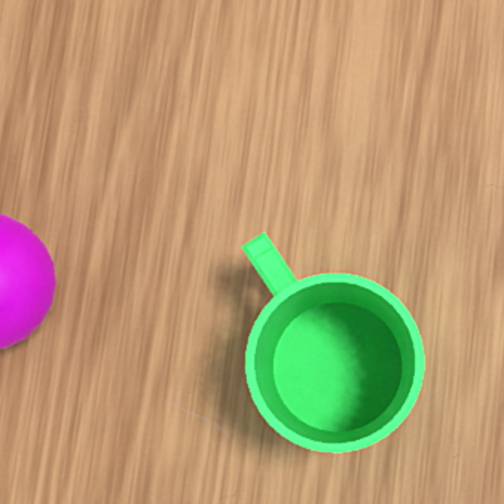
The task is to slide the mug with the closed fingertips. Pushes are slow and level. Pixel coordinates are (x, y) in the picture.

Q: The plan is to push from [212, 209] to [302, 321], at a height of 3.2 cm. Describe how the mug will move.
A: It slides along with almost no turn.
